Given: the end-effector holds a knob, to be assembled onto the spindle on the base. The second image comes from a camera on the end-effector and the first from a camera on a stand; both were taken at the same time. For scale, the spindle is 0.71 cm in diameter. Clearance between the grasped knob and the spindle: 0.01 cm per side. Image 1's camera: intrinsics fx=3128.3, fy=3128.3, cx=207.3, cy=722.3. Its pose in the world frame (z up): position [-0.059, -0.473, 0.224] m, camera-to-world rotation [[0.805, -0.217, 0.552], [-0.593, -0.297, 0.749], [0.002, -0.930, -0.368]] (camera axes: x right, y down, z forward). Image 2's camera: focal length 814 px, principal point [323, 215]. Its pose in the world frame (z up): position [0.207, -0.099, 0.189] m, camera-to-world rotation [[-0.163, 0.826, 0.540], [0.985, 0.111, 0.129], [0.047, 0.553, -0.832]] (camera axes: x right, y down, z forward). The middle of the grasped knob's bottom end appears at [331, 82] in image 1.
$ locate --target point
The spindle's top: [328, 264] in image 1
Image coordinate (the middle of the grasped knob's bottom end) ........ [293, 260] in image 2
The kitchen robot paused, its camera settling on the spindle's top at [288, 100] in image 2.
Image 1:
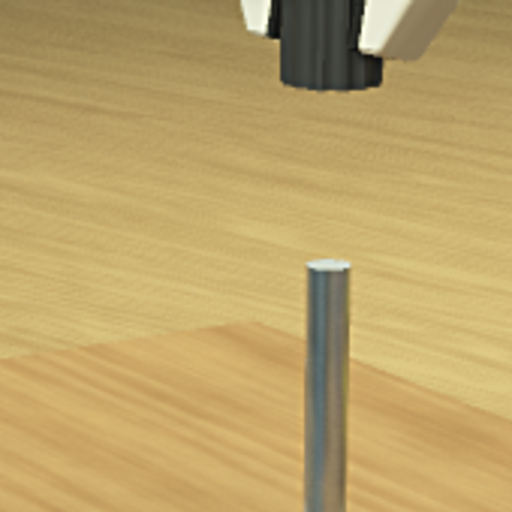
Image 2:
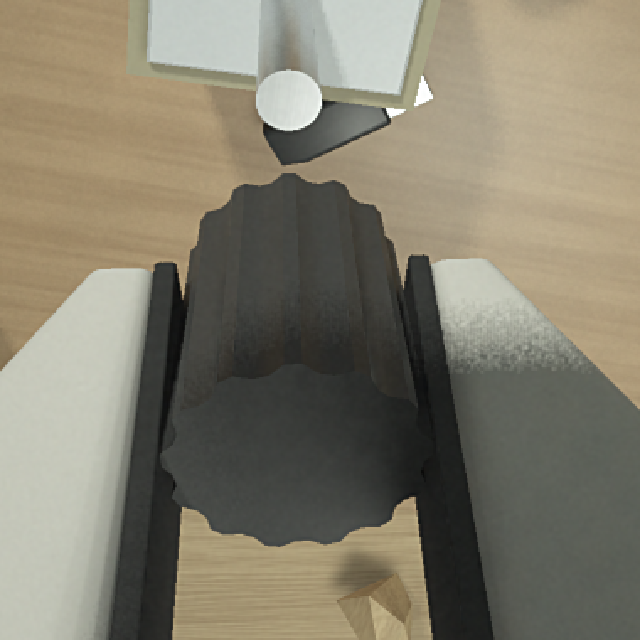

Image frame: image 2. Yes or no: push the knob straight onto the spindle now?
Yes. It's lined up and straight, so slide it straight on.
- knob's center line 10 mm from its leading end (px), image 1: [332, 16]
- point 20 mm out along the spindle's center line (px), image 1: [330, 138]
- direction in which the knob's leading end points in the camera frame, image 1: [0.00, 0.93, 0.37]
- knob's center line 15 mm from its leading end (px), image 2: [296, 404]
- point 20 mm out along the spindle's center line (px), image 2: [291, 201]
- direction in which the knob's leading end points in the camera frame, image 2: [-0.05, -0.55, 0.83]
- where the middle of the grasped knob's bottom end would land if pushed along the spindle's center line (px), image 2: [288, 100]
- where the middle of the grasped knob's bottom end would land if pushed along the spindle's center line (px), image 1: [328, 264]
